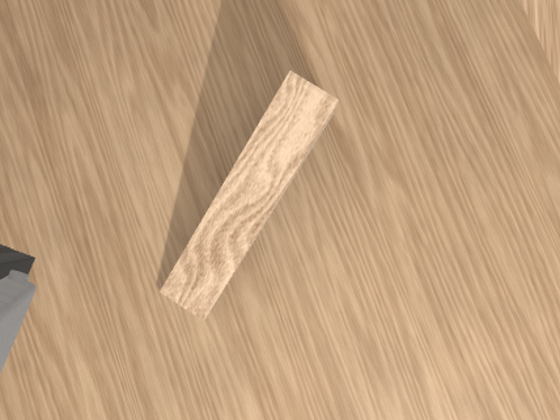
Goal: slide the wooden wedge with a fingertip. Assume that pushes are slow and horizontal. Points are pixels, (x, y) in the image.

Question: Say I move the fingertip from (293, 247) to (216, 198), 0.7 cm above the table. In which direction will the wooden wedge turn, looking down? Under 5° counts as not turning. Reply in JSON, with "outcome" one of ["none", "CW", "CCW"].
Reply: {"outcome": "CW"}
